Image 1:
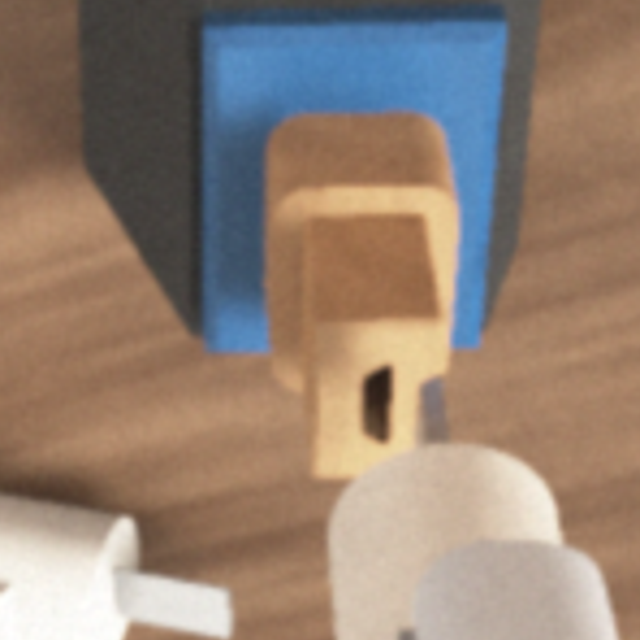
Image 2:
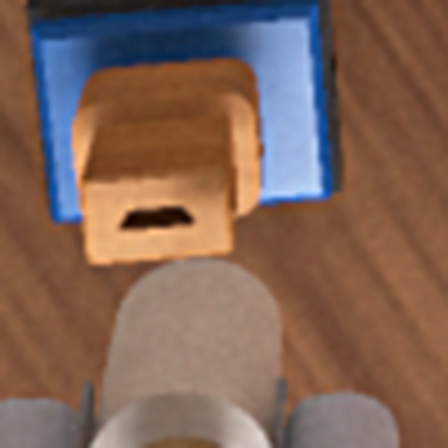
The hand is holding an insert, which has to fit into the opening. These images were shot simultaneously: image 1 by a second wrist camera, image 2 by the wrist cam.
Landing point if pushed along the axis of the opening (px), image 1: (416,348)
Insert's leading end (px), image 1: (425,409)
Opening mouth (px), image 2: (156,218)

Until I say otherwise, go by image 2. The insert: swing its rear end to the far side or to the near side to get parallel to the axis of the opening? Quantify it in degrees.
1° to the far side
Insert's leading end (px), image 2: (206,270)
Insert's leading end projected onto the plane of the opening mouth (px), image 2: (210,237)
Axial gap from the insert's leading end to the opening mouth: 6 mm
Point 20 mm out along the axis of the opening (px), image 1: (405,637)
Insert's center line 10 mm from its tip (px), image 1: (441,526)
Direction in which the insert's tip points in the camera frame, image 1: [0.02, -0.63, 0.78]

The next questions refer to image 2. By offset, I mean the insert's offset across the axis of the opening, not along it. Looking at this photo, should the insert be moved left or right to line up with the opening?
It should be moved left.

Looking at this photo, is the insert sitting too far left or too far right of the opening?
It's sitting too far right.

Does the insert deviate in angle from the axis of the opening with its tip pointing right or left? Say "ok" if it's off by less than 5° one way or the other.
ok

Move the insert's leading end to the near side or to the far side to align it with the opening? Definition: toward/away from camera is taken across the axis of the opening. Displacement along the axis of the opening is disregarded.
Near side
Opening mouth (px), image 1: (376,405)
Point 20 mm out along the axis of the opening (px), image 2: (133,339)
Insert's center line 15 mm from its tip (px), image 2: (194,364)

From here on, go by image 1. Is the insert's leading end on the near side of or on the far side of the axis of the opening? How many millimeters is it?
4 mm to the near side

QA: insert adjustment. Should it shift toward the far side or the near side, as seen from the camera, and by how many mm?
Far side, 4 mm
